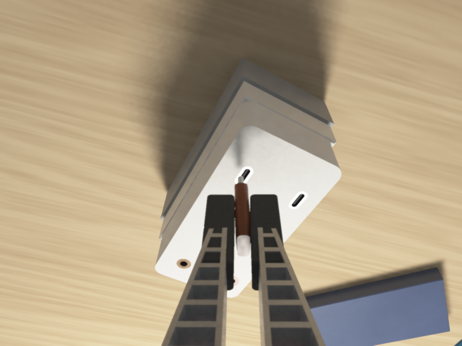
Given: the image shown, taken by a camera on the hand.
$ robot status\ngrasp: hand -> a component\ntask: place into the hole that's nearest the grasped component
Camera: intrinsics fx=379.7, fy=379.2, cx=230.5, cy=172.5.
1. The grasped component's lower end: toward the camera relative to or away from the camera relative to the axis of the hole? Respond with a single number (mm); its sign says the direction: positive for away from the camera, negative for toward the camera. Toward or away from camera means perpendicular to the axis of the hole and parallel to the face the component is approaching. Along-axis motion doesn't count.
-0.9
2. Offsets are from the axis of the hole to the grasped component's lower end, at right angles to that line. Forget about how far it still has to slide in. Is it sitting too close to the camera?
Yes
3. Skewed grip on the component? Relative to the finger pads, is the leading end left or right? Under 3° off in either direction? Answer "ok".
ok
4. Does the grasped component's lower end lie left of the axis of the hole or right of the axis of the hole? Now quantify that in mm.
left, 1.4 mm
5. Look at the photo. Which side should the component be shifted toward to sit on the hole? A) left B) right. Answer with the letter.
B
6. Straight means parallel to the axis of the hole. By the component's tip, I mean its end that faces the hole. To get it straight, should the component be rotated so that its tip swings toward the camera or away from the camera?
Away from the camera
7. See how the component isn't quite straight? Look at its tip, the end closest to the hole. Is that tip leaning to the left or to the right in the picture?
Left
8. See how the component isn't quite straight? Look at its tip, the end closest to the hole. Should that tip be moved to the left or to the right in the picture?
Right
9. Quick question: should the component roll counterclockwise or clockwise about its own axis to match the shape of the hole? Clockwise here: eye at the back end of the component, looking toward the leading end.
clockwise
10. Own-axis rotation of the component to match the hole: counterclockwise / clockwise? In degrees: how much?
clockwise, 29°
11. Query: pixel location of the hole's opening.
(244, 176)
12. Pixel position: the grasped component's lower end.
(240, 183)
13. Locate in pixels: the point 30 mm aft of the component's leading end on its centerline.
(243, 237)
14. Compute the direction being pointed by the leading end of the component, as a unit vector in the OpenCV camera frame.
[-0.01, -0.60, 0.80]
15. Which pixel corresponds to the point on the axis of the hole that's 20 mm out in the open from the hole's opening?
(244, 206)
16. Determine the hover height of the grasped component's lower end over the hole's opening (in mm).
6.4 mm
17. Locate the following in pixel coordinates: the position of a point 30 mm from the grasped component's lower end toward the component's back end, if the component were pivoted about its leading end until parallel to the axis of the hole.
(240, 236)
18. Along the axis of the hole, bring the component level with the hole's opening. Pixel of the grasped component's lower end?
(240, 174)
